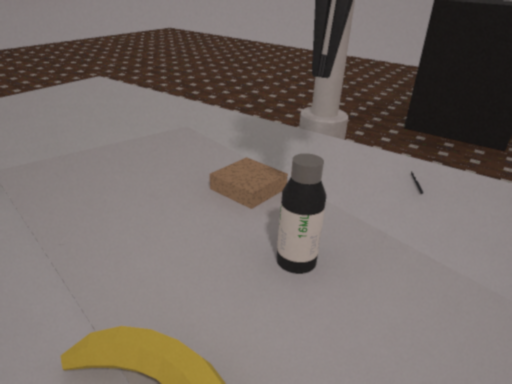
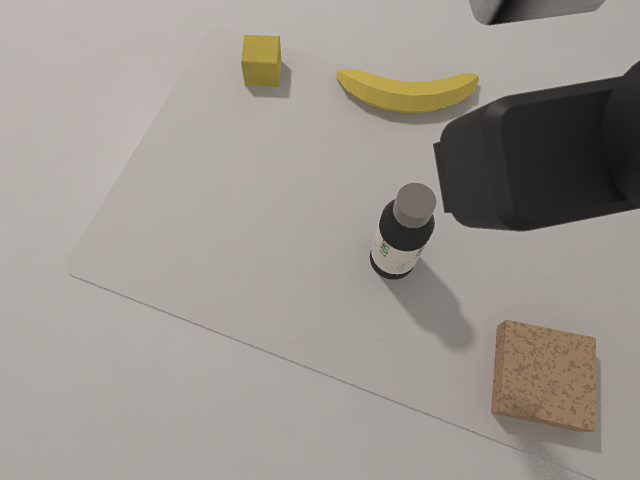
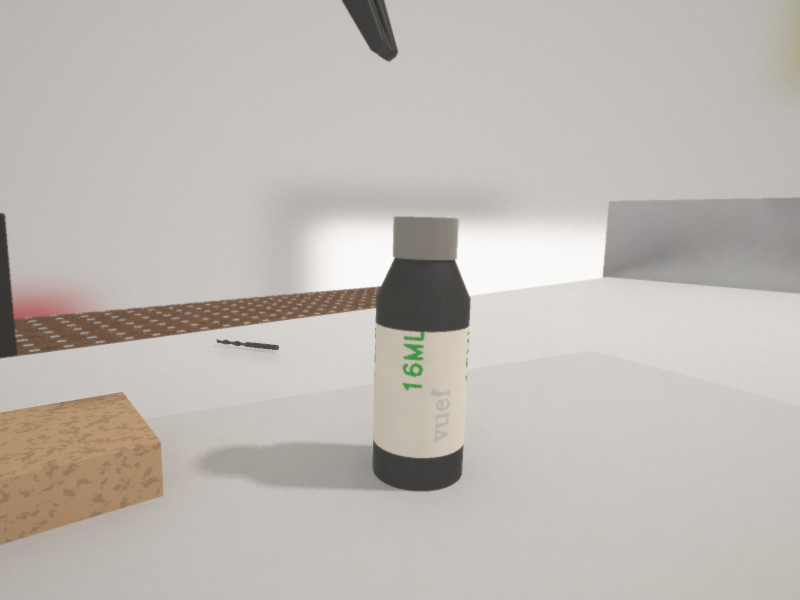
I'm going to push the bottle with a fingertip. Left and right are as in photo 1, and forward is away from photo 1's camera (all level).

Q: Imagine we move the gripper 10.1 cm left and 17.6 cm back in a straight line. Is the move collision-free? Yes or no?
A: Yes
